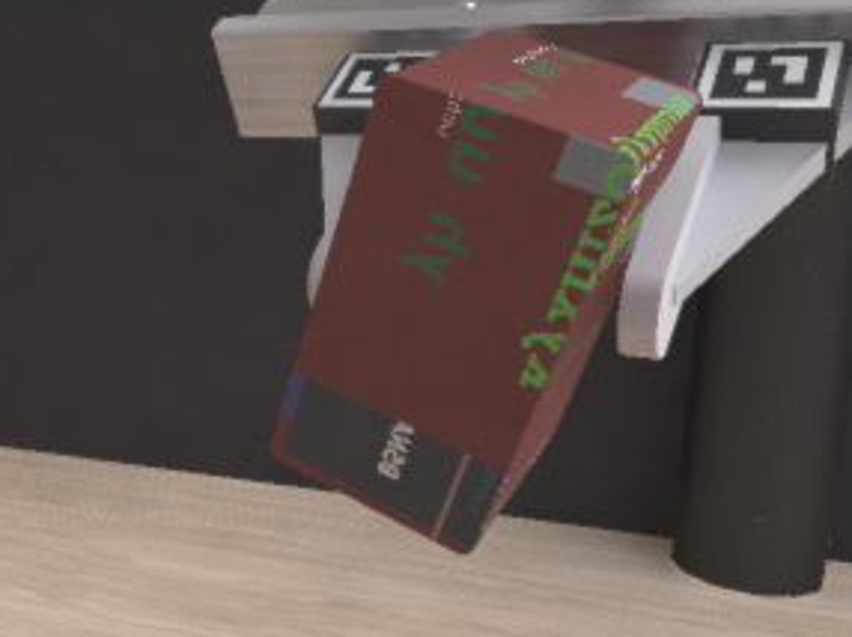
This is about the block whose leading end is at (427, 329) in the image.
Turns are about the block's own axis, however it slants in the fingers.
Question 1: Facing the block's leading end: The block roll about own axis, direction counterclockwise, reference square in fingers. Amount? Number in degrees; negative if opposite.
-18
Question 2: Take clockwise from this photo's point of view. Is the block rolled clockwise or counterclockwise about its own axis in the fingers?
Clockwise
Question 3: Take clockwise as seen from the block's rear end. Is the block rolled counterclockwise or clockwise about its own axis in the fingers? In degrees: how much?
Counterclockwise, 18 degrees
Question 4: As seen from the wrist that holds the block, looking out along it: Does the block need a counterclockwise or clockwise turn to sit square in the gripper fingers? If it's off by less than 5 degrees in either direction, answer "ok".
Clockwise
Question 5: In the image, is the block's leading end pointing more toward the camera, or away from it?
Toward
